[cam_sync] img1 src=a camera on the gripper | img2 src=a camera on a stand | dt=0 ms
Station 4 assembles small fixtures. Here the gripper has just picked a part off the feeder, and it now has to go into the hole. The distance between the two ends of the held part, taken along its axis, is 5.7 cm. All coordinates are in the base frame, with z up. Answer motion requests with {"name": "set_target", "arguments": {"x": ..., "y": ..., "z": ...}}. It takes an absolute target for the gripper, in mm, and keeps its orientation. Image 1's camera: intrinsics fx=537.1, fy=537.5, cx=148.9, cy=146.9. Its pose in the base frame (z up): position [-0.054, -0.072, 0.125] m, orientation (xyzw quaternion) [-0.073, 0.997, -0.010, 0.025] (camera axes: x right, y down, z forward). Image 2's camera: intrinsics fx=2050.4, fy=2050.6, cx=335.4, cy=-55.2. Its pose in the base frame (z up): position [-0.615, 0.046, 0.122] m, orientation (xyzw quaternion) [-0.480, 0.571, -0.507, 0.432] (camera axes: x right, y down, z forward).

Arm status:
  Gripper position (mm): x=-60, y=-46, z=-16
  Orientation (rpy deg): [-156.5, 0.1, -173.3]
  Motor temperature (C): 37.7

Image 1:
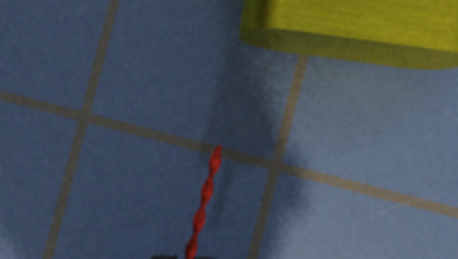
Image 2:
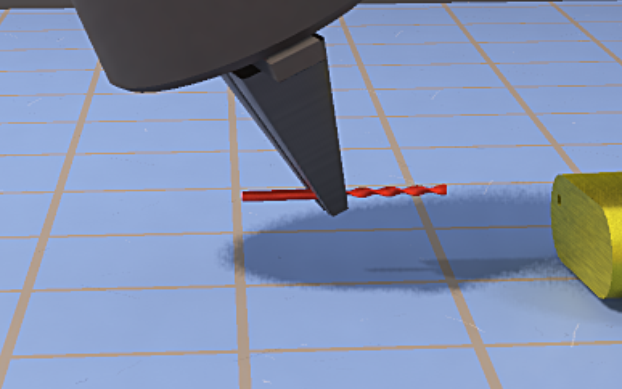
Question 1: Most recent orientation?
[-156.5, 0.1, -173.3]
